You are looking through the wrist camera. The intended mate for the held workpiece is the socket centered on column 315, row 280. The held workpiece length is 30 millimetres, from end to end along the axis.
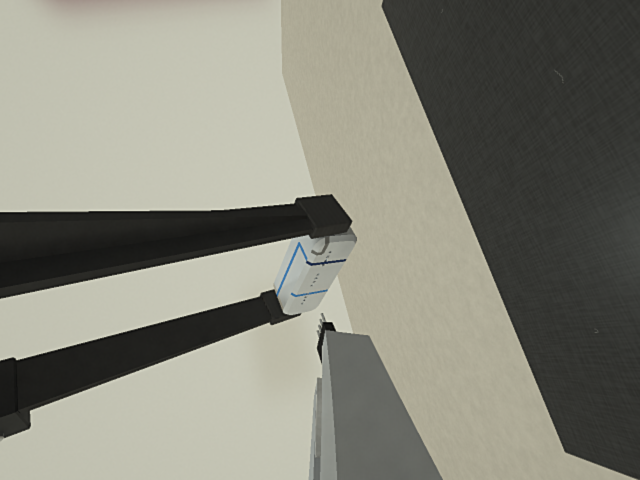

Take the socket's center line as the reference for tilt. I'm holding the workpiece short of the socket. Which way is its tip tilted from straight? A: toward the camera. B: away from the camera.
B

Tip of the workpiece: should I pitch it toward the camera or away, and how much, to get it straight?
Toward, 31.0°

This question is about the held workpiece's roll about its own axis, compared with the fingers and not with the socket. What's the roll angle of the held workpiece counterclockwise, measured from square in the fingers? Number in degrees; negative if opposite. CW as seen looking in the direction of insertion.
-3.9

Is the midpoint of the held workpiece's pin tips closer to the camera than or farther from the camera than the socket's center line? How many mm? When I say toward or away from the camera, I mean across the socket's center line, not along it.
closer, 3.1 mm

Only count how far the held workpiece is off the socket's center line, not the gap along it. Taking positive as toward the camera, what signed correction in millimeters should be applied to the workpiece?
-3.1 mm

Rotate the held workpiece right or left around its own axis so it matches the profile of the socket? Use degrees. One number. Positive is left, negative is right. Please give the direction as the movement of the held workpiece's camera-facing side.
+0.6

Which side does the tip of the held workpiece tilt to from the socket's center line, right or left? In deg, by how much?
right, 1.7°
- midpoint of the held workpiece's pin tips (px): (319, 322)
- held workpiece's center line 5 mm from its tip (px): (322, 330)
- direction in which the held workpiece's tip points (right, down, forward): [-0.22, -0.37, 0.90]
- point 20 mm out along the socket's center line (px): (335, 322)
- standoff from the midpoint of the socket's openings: 18.7 mm
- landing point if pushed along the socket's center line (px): (302, 282)
